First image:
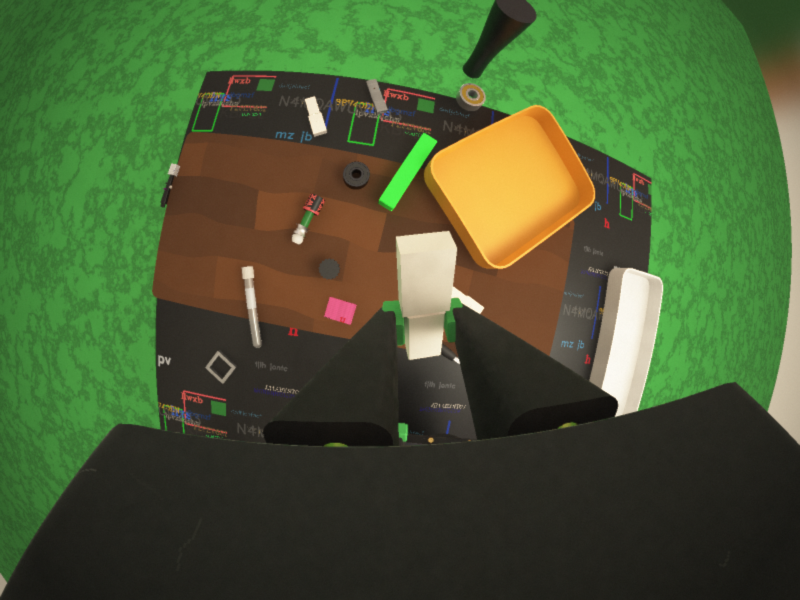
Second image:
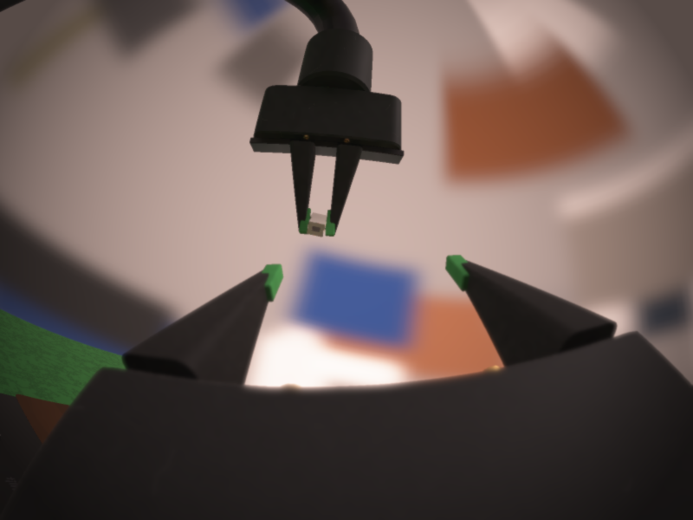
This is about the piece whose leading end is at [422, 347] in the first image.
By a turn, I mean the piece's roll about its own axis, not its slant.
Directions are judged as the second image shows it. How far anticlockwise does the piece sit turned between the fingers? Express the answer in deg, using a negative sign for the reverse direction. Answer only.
-7
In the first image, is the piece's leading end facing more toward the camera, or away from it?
Away
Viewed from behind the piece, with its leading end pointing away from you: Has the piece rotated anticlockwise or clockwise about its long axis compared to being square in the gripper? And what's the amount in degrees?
7° anticlockwise
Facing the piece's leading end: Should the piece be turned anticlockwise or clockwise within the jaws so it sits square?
Anticlockwise
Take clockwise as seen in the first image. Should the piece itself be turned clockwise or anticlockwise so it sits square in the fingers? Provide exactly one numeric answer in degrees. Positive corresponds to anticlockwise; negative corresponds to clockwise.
-7
